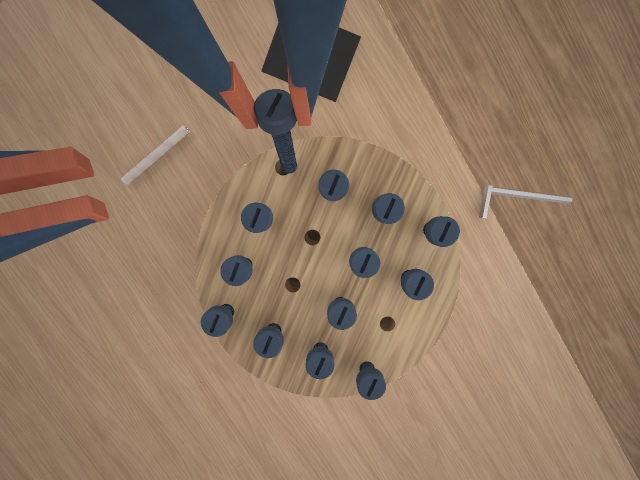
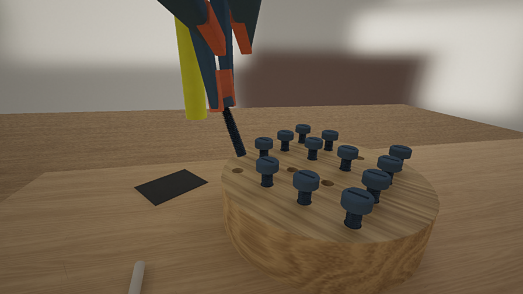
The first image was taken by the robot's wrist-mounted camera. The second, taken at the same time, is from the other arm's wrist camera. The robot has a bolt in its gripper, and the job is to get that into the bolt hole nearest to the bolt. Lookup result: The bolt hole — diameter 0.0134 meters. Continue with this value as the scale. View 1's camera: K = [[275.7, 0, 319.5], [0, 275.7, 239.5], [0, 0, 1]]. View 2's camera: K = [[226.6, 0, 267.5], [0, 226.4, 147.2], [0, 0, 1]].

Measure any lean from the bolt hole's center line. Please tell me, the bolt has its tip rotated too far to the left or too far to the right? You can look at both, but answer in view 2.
Too far to the right.
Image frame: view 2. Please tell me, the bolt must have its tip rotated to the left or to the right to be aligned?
To the left.
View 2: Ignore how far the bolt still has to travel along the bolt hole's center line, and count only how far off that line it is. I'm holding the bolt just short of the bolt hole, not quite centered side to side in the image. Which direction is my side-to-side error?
Rightward.
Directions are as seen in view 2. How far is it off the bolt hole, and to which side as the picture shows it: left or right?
5.4 mm to the right
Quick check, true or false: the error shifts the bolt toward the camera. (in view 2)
False
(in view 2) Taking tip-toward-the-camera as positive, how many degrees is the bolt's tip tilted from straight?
9 degrees
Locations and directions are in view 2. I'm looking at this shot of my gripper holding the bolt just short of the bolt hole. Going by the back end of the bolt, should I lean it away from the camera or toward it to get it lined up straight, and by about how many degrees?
Toward the camera, 9°
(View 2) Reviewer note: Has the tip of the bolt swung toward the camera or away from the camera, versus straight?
The tip has swung 9° toward the camera.
